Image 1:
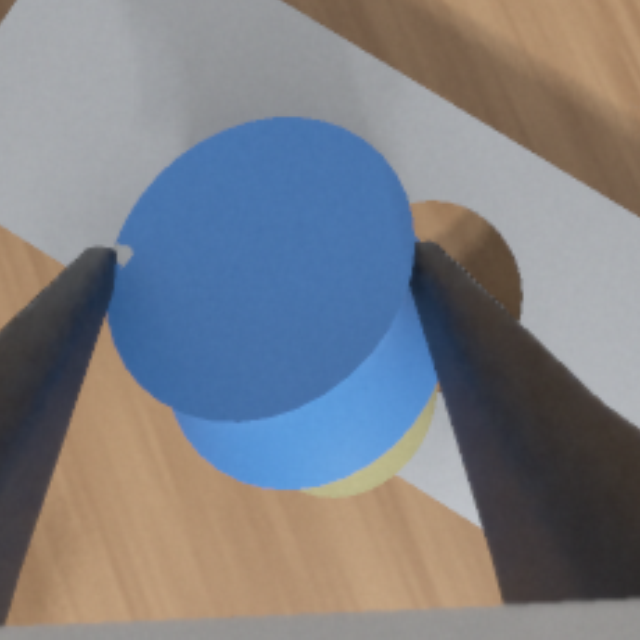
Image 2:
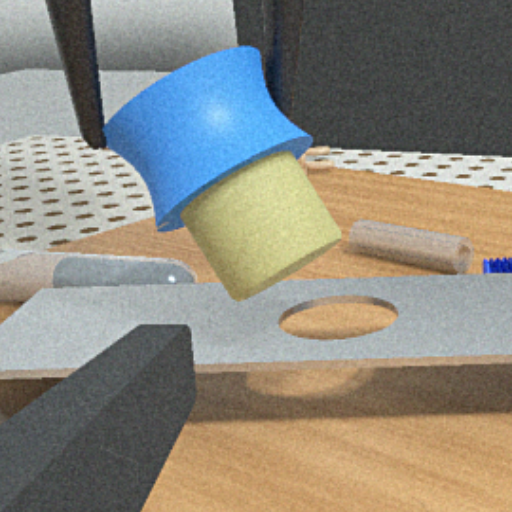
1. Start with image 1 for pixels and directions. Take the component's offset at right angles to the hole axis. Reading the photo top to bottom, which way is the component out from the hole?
Toward the bottom

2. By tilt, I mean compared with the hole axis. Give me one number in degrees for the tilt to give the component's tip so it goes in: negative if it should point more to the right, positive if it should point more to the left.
+17°

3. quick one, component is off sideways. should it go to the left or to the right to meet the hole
to the right

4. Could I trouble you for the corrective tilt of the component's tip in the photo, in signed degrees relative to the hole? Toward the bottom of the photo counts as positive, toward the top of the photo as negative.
-29°
